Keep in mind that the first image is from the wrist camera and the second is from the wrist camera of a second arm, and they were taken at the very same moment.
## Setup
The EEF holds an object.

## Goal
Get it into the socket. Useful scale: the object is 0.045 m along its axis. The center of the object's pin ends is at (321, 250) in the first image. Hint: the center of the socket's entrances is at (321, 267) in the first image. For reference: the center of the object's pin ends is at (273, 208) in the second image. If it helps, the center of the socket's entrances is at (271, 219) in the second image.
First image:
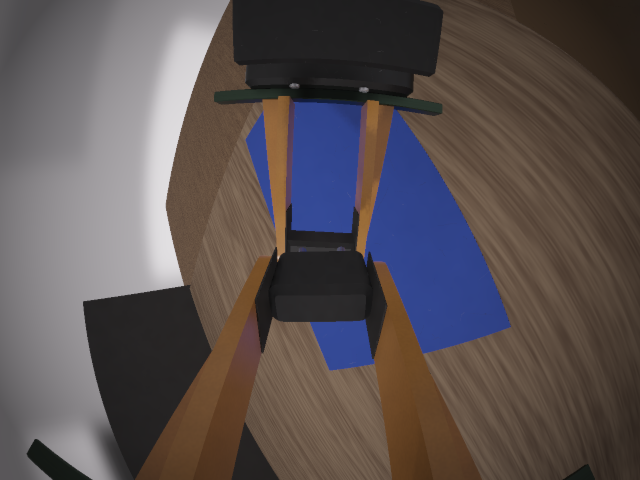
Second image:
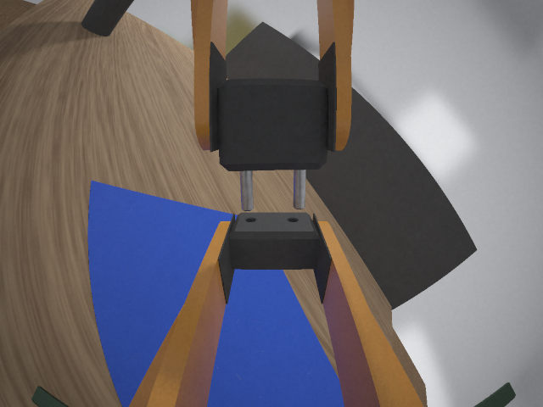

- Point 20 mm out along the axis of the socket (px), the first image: (320, 288)

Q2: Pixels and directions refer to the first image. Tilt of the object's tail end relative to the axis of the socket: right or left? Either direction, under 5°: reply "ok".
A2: ok
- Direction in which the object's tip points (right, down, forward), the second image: [0.01, 0.95, 0.31]
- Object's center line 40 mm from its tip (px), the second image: (272, 96)

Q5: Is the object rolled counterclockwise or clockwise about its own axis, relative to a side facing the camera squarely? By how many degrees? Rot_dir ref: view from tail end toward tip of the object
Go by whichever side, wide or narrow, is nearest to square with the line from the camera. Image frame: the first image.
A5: Counterclockwise, 2°

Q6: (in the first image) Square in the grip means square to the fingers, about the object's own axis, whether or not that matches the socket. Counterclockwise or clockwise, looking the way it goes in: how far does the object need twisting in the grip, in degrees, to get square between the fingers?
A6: clockwise, 4 degrees

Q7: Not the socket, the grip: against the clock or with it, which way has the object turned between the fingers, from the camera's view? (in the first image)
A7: against
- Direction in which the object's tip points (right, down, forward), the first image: [0.01, -0.40, 0.92]
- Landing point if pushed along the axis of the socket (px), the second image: (273, 235)
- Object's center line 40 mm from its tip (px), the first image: (320, 299)

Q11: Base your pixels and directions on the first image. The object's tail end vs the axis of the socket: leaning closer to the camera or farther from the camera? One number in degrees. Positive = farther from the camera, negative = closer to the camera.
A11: 0

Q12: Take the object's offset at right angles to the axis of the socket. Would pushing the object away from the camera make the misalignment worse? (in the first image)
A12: No
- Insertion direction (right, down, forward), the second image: [0.00, 0.95, 0.31]
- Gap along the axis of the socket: 10.9 mm
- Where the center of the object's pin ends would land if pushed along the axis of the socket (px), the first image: (321, 241)
